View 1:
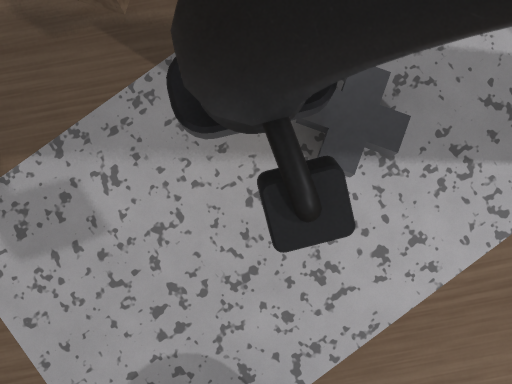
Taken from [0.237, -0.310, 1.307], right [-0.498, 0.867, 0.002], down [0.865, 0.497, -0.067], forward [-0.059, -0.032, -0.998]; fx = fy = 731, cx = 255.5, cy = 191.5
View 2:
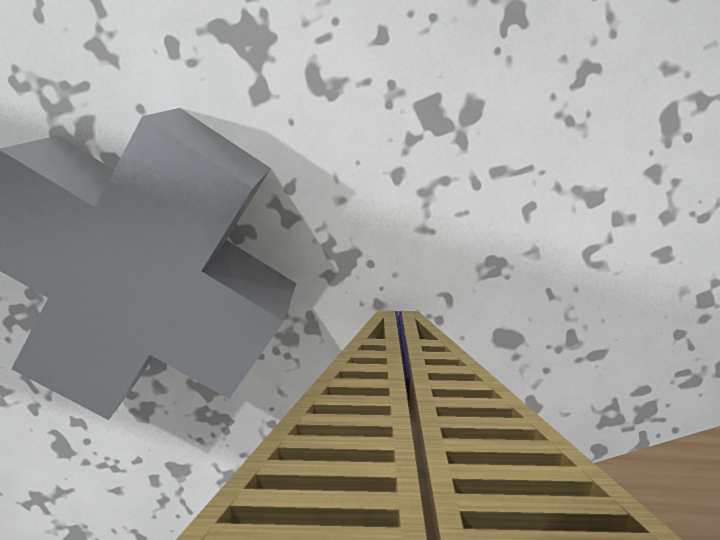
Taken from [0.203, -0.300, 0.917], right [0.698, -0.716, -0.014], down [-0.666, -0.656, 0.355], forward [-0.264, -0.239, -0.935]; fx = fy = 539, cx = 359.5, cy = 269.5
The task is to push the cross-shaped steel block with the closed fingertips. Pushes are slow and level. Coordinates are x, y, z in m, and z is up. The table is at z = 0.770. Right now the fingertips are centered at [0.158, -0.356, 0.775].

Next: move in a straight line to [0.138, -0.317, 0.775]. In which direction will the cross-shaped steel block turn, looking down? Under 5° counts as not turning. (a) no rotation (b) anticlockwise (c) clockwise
a

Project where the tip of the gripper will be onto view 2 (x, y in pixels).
[250, 285]

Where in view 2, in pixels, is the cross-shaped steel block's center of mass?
[143, 266]

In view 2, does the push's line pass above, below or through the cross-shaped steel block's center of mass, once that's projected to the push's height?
Through it

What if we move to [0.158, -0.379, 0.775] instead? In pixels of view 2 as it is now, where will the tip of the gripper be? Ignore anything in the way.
[449, 373]

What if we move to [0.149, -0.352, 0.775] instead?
[365, 336]
